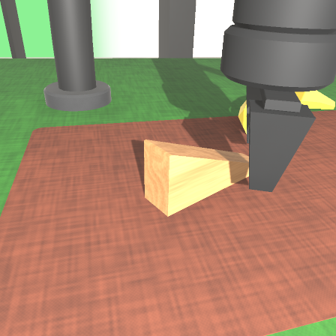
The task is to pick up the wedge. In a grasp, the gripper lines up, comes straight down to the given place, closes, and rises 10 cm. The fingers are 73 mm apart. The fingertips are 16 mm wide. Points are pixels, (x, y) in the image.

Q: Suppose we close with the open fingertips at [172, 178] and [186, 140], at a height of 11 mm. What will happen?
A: A finger hits the wedge on the way in.
